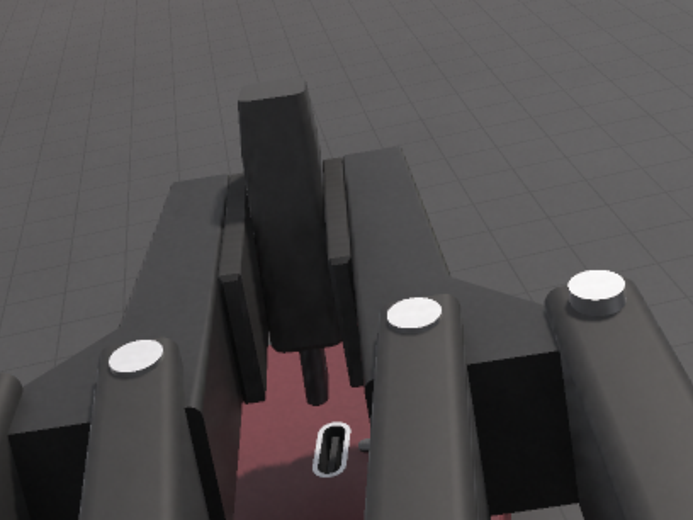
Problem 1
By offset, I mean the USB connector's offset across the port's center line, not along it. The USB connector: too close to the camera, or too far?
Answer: Too close
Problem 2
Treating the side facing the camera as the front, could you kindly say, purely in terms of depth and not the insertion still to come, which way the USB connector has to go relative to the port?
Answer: Toward the back
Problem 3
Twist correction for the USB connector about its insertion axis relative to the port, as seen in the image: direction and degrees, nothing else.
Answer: clockwise 8°
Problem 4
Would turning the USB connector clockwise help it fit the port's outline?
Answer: Yes.
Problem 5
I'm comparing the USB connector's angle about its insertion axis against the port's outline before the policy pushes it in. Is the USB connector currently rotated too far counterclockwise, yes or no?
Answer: Yes.
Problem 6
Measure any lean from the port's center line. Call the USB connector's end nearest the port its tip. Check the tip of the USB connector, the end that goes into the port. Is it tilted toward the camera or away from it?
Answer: Toward the camera
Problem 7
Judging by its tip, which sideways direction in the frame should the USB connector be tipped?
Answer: Right
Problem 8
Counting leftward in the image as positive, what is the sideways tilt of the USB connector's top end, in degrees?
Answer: -2°
